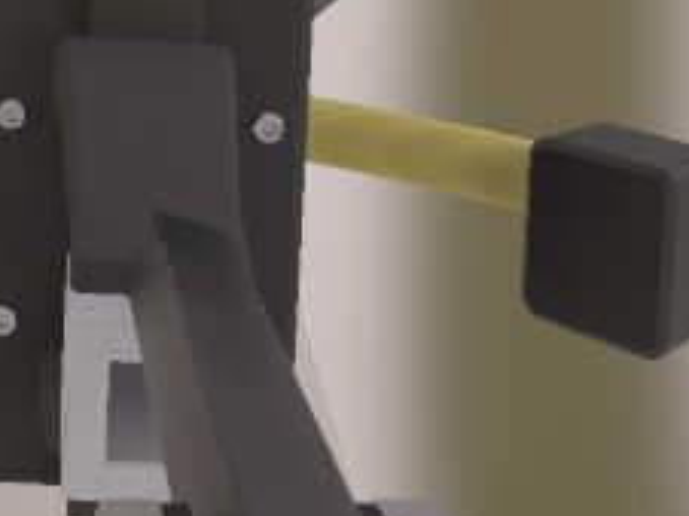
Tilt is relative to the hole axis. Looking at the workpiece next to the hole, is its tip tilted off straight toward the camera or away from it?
Its tip is tilted off away from the camera.

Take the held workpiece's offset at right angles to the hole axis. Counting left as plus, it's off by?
-5 mm

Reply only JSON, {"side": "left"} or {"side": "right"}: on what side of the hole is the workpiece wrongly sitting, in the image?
{"side": "right"}

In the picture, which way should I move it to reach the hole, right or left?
left

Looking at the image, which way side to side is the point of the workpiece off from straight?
Left

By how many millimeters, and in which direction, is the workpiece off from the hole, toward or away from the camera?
18 mm toward the camera

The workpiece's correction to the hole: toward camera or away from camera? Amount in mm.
Away from camera, 18 mm.

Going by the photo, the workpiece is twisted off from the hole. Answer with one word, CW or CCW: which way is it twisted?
CW

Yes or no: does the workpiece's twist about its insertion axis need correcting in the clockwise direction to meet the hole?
No

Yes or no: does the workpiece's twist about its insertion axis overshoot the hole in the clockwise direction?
Yes
